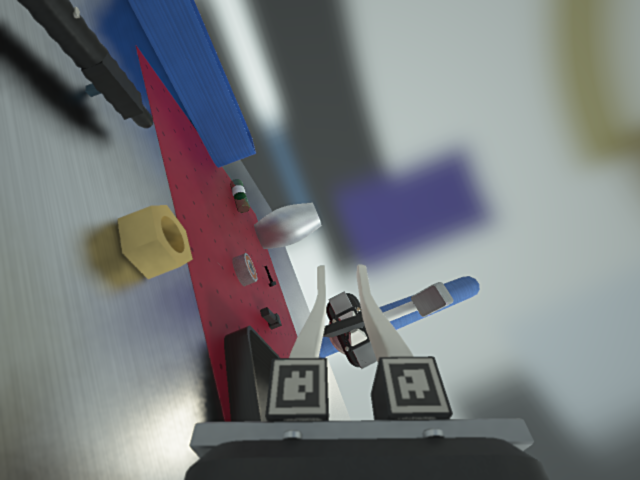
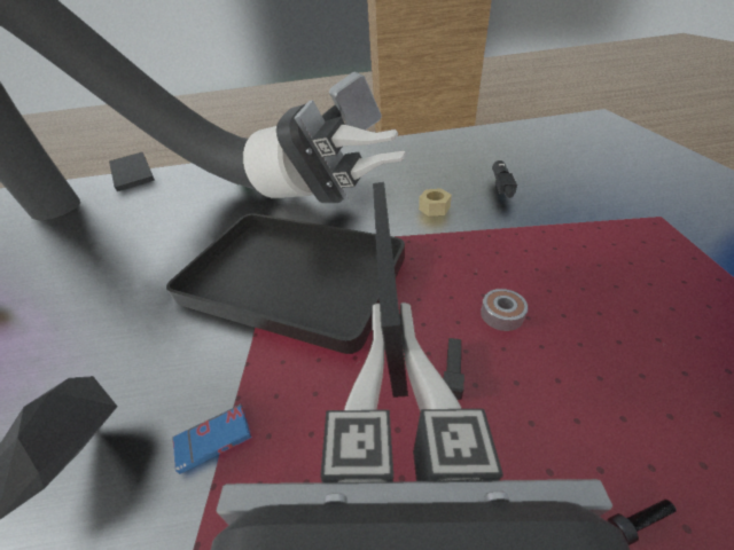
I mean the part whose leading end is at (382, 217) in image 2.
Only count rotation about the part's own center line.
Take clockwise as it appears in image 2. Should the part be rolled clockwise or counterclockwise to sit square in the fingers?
Clockwise

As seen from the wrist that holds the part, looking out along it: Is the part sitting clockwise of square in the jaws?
No

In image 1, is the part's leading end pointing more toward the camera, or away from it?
Toward
